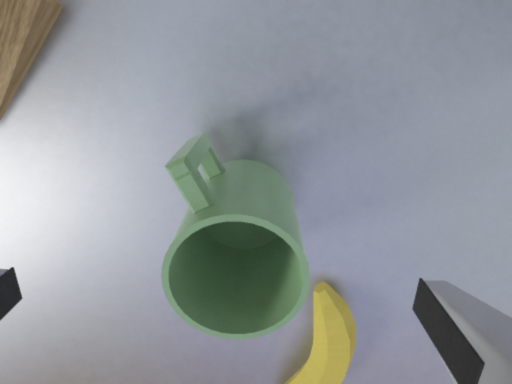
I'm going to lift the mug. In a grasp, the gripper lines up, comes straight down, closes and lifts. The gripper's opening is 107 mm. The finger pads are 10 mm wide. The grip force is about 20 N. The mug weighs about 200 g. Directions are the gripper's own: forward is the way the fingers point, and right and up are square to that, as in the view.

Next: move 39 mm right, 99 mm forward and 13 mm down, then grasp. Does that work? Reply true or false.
false
